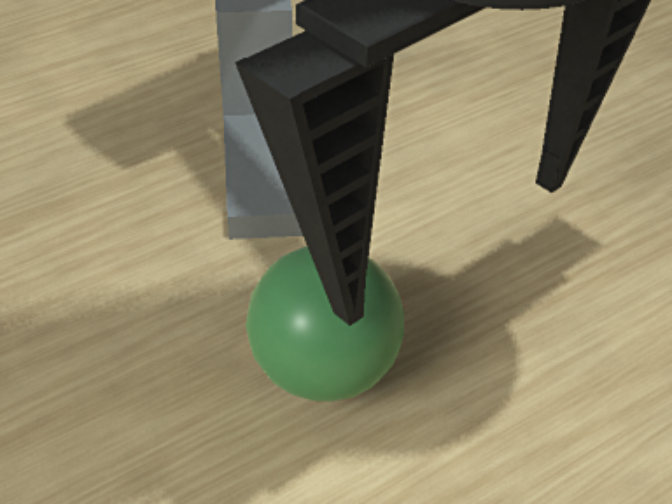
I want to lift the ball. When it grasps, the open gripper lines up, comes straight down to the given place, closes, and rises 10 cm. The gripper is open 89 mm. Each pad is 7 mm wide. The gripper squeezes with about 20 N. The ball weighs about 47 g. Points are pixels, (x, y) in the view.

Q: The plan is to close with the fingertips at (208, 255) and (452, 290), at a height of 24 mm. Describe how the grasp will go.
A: A finger catches its edge, and pushes it aside.
